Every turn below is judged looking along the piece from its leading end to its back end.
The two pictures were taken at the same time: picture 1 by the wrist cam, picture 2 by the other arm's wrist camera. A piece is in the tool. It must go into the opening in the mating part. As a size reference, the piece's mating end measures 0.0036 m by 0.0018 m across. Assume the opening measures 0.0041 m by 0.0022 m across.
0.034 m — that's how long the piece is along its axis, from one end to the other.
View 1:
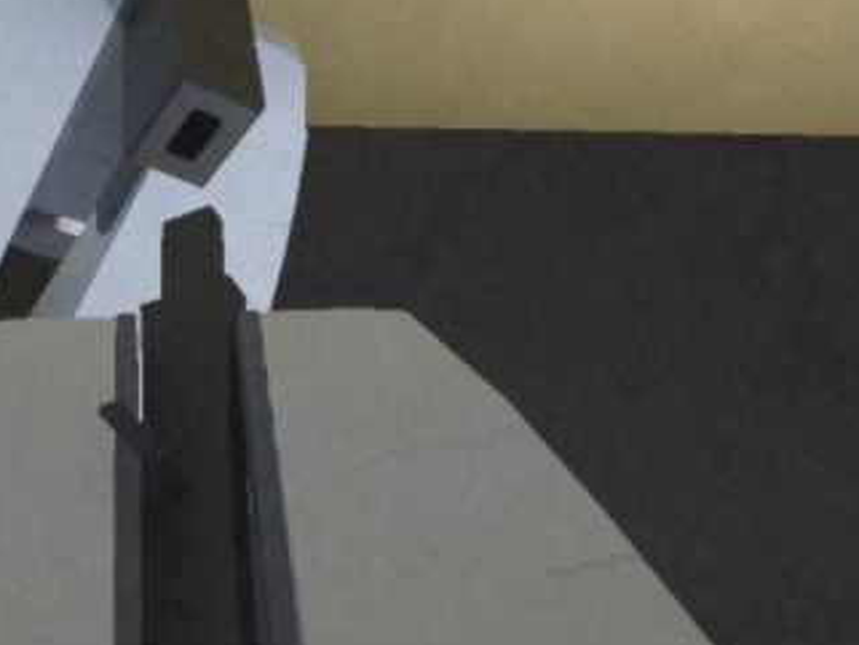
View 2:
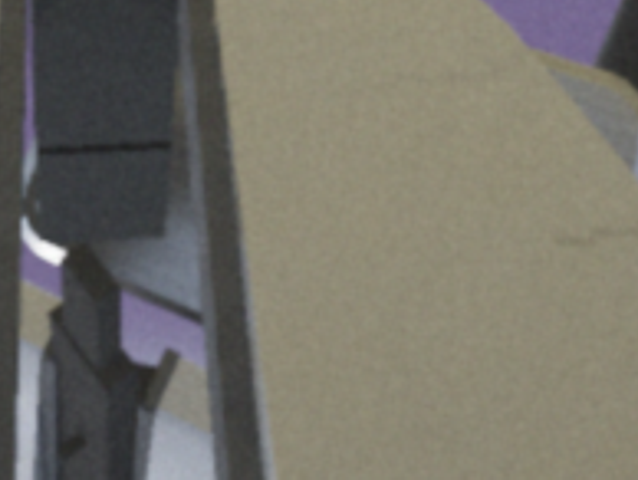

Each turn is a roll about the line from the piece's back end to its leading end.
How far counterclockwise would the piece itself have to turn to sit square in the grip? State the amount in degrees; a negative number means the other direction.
28
